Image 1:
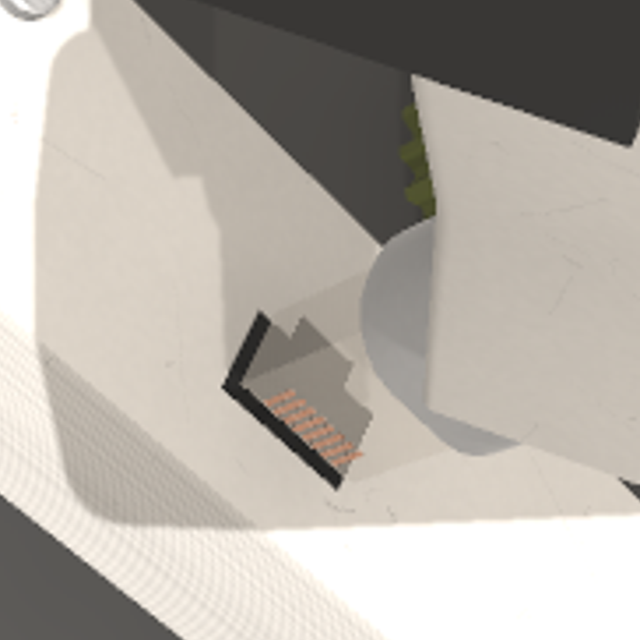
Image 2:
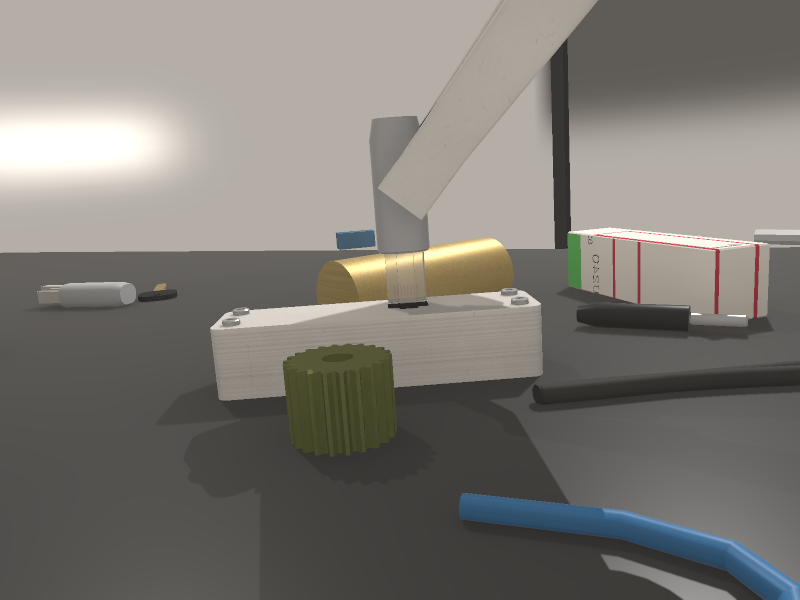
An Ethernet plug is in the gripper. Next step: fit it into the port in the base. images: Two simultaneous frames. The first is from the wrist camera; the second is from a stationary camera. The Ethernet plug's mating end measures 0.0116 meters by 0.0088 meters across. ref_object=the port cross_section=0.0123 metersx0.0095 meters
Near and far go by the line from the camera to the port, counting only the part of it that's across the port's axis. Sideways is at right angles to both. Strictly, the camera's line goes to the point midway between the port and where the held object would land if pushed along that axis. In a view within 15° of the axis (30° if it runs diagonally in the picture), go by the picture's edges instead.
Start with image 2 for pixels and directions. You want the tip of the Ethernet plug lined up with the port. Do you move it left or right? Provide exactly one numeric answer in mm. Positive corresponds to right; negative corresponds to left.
0
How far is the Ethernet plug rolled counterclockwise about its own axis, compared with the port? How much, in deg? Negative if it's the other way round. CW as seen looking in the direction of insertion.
0.0
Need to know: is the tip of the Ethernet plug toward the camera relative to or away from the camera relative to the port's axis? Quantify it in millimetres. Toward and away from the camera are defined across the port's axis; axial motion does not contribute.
0 mm
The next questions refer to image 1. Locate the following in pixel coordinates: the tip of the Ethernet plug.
(312, 400)
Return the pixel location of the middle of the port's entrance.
(299, 401)
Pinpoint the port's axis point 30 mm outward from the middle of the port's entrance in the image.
(580, 285)
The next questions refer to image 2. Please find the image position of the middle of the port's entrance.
(407, 304)
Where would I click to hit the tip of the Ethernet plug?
(407, 299)
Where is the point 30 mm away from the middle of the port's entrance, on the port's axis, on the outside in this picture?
(401, 206)
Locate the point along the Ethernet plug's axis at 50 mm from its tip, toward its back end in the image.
(395, 132)
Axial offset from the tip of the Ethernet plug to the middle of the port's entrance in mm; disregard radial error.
2 mm
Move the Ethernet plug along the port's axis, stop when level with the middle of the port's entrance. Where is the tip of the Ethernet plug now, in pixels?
(407, 304)
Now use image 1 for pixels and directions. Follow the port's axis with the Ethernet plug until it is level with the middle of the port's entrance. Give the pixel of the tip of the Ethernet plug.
(299, 405)
